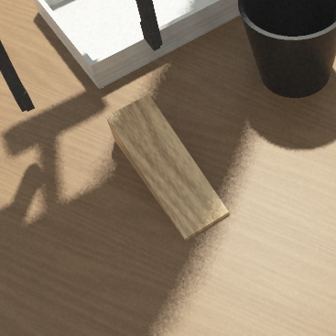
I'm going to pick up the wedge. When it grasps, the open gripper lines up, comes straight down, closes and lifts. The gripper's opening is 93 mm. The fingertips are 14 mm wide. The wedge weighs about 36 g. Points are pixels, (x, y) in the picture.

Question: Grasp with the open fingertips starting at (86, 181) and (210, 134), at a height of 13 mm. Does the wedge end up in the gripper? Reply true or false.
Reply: true
